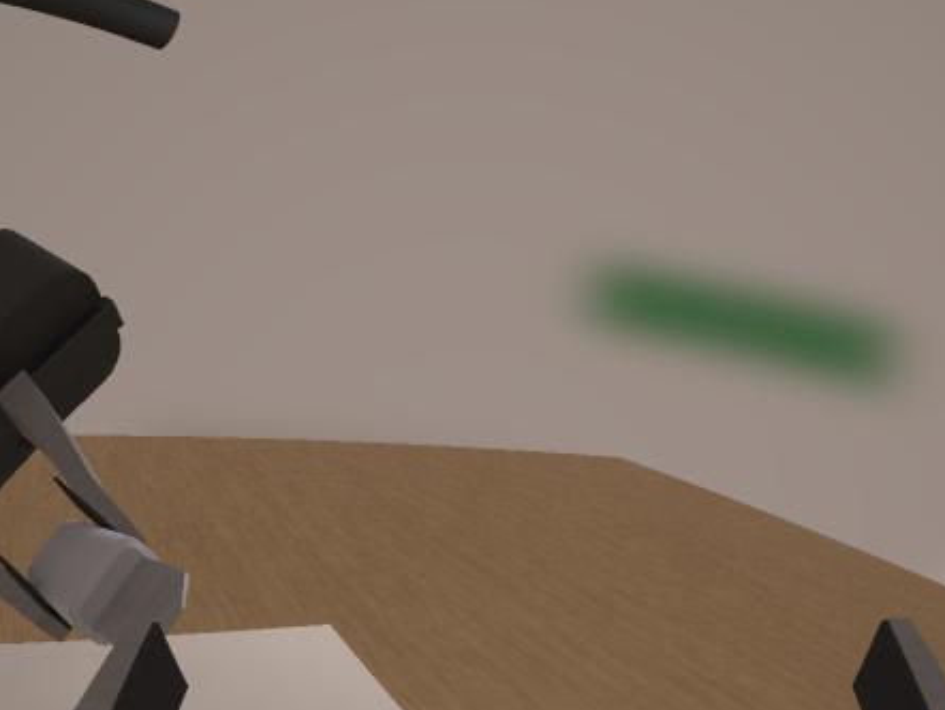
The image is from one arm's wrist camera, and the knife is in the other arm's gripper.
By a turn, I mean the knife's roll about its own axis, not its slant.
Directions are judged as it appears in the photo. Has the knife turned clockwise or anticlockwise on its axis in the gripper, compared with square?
Anticlockwise
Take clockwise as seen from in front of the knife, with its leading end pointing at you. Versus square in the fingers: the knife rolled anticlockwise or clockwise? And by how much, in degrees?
4 deg anticlockwise
